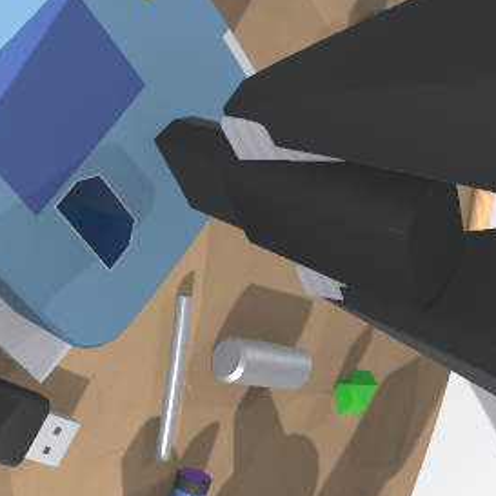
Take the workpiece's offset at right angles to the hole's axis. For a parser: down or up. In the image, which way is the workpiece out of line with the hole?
up
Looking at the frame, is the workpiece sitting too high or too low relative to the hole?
Too high
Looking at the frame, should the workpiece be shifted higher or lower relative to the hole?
Lower
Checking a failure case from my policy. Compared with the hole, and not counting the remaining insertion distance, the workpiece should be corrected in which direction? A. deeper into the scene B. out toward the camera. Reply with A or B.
B
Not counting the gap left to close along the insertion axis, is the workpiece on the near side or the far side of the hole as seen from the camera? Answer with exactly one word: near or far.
far
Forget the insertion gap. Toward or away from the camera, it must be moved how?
Toward the camera
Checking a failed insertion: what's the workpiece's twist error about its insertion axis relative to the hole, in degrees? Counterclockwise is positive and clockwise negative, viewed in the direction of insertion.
-4°
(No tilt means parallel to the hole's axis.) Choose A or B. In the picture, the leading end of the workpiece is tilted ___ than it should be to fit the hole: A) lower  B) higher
B
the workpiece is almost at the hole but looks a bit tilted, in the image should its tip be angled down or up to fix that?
its tip should be angled down.
